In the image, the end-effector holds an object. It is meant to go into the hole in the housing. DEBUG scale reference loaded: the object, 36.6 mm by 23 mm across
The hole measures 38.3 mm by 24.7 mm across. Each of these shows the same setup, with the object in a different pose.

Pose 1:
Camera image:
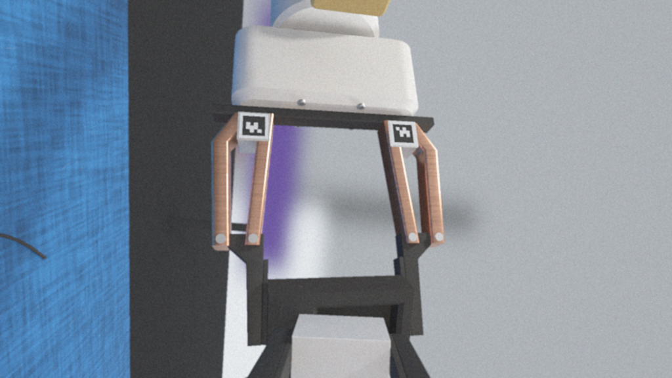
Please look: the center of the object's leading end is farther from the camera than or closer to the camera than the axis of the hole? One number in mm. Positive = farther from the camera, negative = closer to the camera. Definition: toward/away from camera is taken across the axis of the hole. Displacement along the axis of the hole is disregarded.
-4

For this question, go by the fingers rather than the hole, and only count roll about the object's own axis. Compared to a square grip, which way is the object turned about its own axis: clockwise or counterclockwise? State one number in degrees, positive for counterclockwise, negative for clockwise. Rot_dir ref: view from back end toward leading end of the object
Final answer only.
0

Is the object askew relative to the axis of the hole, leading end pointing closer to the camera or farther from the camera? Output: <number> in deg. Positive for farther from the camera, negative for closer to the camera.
14

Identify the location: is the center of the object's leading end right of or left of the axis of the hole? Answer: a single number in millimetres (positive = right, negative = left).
-9

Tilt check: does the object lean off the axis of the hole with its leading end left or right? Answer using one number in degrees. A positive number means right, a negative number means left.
7
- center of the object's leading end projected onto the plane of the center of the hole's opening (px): (337, 334)

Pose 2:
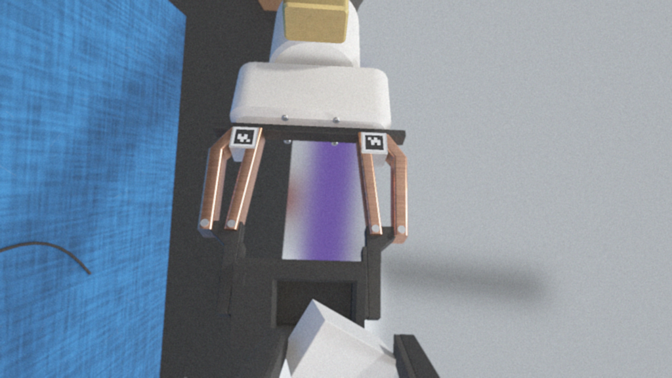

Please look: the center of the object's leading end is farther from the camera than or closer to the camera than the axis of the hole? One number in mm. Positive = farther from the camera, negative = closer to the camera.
7

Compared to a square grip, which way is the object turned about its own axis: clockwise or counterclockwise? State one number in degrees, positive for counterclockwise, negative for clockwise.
-31

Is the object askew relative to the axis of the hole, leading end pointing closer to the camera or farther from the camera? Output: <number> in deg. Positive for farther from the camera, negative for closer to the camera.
-1

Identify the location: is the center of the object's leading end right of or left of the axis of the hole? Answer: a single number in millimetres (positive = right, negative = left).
9

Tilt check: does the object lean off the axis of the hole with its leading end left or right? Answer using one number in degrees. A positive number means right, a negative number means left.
-13
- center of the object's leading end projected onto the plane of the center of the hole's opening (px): (331, 322)

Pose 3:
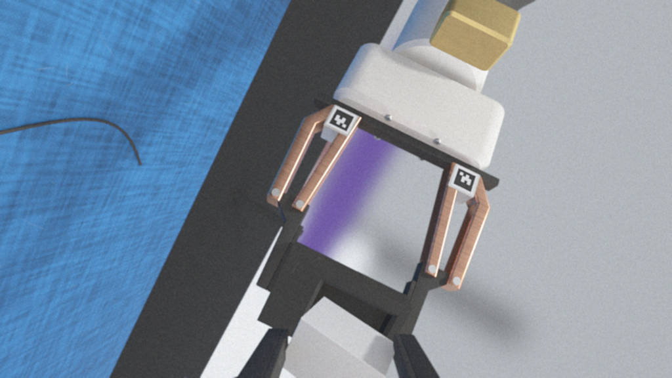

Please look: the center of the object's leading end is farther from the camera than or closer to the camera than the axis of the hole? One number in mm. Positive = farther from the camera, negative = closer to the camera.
-2

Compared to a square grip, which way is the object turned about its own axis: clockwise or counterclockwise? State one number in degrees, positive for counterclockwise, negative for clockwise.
-24

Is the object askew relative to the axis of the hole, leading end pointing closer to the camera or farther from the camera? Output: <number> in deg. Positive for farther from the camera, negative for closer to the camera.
1

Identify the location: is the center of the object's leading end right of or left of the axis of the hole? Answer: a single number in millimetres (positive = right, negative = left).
1

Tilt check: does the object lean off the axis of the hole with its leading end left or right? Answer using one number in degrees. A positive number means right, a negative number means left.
17
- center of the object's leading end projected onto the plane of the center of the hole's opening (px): (349, 317)

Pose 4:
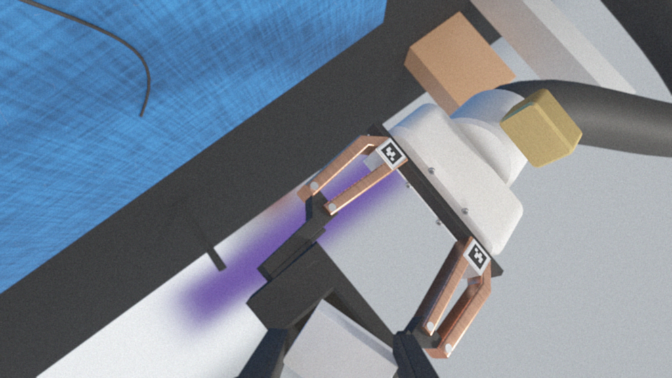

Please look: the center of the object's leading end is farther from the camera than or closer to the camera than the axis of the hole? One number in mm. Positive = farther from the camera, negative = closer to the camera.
0

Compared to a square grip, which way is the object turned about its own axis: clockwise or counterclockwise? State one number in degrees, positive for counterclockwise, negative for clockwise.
-31

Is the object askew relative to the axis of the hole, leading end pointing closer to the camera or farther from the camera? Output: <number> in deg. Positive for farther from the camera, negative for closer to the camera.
6

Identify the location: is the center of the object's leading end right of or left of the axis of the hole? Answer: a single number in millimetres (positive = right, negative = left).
1

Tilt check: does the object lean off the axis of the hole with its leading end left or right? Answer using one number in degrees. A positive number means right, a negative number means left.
7
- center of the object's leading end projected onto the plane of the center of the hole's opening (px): (340, 341)

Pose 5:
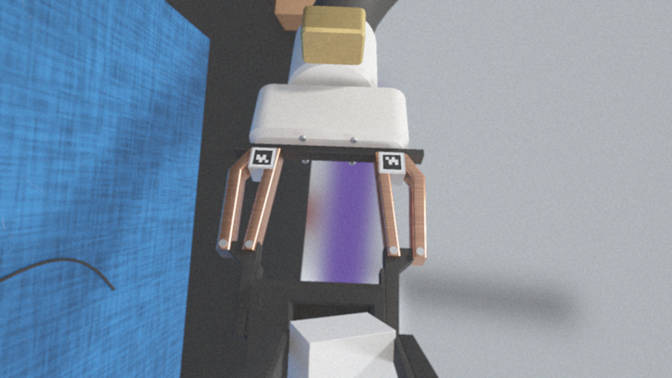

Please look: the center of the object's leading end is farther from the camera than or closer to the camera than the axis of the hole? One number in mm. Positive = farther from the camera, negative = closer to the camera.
-2

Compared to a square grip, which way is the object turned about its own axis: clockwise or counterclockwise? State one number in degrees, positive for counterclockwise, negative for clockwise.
0

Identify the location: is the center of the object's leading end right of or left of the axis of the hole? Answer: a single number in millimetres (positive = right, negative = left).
0

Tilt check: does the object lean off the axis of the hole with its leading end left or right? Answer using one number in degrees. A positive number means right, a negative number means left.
-26
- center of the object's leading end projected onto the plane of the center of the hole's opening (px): (330, 326)

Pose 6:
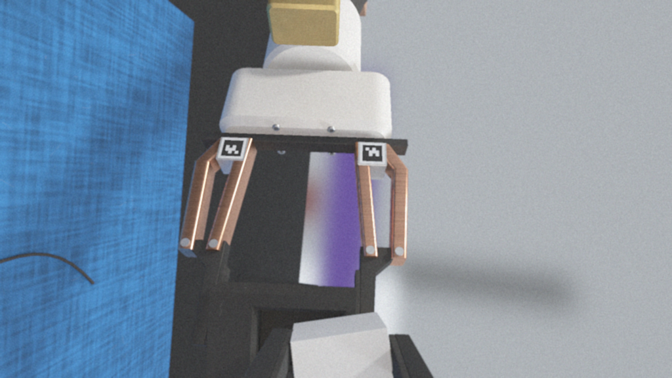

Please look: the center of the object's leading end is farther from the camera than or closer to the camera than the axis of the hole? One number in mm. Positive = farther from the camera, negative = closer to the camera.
-3

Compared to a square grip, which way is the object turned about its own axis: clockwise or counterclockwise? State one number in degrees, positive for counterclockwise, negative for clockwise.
9

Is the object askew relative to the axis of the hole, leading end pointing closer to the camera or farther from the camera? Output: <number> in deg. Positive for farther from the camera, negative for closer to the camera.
6

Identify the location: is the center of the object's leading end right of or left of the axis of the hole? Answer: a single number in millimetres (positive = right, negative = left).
18

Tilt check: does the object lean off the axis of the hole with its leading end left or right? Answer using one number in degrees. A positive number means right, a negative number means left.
-4
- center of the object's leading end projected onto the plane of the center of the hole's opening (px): (339, 340)

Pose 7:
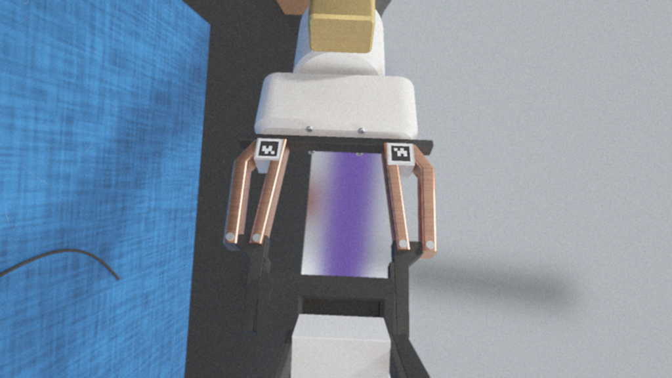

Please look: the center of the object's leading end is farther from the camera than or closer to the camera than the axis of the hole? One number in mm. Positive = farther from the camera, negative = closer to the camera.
0

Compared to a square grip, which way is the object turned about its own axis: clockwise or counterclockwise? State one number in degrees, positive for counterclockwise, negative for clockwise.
0

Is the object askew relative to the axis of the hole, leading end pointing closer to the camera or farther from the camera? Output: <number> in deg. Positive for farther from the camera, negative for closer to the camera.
0

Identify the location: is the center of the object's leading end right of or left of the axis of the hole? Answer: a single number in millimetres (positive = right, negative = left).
0

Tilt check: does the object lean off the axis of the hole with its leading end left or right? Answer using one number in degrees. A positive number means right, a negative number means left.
0
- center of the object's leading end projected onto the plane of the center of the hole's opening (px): (340, 326)
